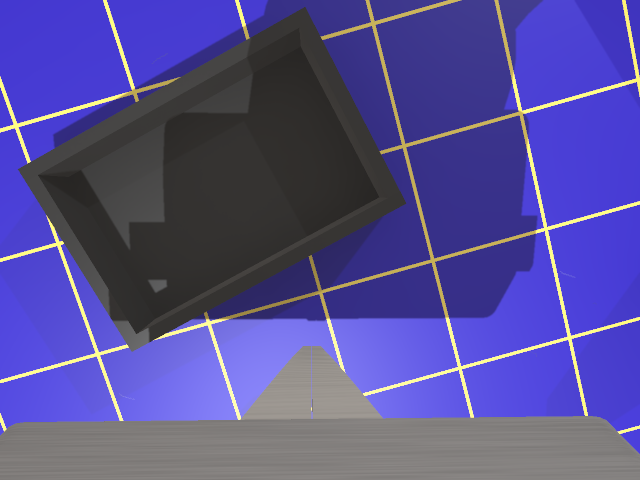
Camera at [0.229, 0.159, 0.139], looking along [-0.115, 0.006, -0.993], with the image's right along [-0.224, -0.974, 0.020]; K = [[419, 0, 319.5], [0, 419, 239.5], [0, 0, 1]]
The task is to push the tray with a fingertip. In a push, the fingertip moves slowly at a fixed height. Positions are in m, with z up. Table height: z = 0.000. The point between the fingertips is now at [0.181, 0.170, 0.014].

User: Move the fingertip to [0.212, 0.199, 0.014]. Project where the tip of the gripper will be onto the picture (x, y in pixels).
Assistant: [192, 279]

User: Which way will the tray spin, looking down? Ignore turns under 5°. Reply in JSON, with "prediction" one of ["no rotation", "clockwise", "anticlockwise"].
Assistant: {"prediction": "clockwise"}

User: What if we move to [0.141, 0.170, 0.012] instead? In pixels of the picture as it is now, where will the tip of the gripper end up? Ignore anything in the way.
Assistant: [340, 466]

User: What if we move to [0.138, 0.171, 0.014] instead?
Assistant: [339, 479]
